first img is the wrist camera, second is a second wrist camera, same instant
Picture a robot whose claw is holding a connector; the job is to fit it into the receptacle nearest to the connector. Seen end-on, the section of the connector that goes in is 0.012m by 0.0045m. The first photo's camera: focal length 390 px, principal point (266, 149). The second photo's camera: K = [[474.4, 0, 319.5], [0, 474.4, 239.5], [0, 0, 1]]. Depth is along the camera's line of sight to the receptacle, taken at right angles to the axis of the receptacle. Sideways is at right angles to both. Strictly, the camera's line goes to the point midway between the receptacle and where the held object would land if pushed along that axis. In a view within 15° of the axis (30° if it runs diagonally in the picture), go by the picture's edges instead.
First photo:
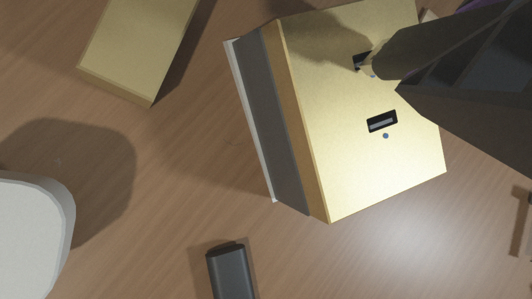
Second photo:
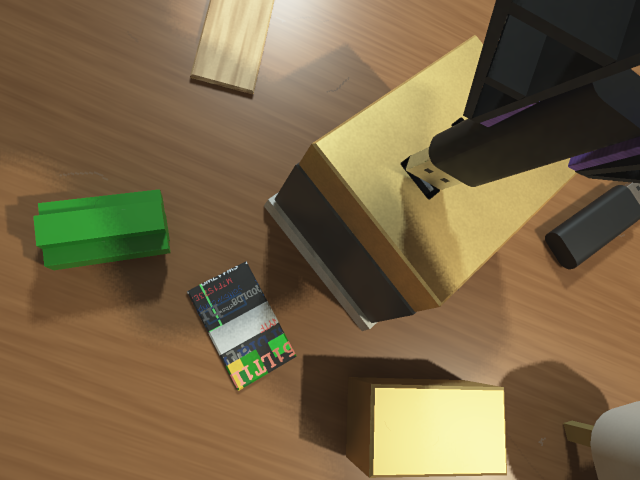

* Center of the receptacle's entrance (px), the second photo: (420, 177)
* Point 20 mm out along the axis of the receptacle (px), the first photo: (412, 49)
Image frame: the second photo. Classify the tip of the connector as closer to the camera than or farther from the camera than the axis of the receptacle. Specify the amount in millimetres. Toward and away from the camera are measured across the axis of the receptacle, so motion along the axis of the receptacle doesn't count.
0.0 mm
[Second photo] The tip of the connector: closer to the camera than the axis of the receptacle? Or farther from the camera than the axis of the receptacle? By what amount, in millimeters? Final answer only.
0.0 mm
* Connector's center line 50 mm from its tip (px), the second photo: (605, 101)
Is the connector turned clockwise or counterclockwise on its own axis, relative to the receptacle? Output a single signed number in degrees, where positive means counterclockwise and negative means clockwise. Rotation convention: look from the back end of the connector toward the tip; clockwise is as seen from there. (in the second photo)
31
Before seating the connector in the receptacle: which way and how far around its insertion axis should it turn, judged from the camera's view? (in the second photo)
clockwise 31°
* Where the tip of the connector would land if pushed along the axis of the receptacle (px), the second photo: (420, 177)
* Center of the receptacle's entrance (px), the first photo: (369, 58)
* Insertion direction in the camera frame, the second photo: [-0.29, 0.24, 0.93]
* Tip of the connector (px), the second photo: (425, 173)
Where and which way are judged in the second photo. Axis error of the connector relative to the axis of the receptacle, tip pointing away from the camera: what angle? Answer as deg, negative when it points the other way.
-1
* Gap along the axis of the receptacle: 2.9 mm
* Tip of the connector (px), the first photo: (374, 57)
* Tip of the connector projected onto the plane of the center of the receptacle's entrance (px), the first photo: (369, 58)
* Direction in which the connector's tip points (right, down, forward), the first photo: [-0.21, -0.15, 0.97]
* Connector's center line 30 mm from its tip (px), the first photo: (431, 48)
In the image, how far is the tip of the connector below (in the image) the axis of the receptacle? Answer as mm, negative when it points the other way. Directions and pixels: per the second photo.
0.0
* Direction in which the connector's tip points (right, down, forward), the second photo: [-0.40, 0.11, 0.91]
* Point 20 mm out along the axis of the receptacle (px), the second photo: (462, 145)
